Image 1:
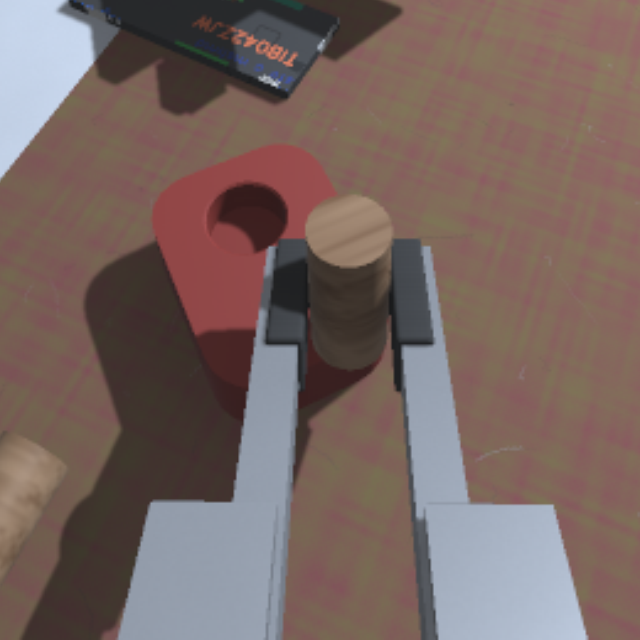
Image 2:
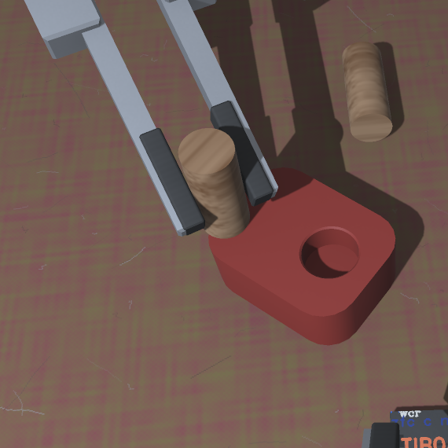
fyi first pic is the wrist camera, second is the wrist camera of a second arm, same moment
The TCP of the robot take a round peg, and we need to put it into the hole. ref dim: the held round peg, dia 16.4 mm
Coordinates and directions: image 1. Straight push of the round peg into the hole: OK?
No. Tilt the round peg's top 5° toward the camera, pivoting on its tip. Shift the round peg 21.9 mm left and 31.4 mm away from the camera. Then slide it straight in.
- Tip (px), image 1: (349, 334)
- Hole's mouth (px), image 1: (245, 217)
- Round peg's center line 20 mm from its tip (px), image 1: (349, 283)
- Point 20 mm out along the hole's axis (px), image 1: (239, 170)
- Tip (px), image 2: (225, 217)
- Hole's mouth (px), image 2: (329, 251)
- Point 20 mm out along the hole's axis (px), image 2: (324, 217)
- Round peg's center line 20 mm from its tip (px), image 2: (216, 185)
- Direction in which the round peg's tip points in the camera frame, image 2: [-0.06, 0.45, 0.89]
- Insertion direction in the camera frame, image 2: [0.00, 0.51, 0.86]
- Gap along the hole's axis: 0.9 mm
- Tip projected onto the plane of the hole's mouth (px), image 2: (225, 218)
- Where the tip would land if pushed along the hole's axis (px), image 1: (349, 336)

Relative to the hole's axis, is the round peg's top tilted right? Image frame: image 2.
Yes
